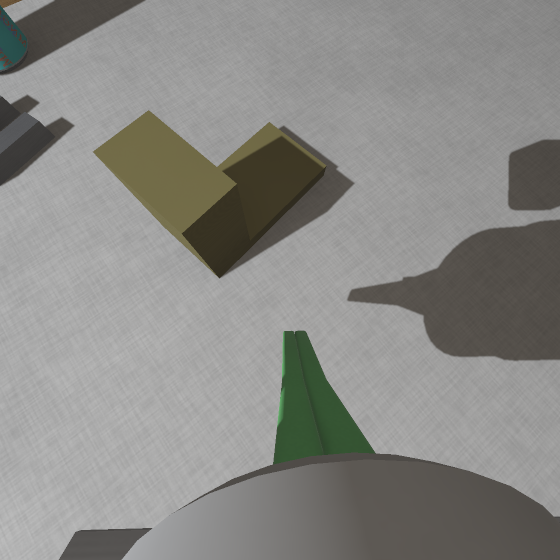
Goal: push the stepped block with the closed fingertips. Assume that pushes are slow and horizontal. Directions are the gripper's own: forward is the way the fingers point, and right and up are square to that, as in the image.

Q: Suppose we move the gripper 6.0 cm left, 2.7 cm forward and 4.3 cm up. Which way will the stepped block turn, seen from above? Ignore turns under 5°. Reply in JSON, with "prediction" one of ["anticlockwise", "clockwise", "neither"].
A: {"prediction": "clockwise"}

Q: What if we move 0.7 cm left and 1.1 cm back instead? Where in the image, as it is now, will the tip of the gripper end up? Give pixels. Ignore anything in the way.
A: [280, 348]

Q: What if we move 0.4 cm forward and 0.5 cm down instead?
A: [293, 340]
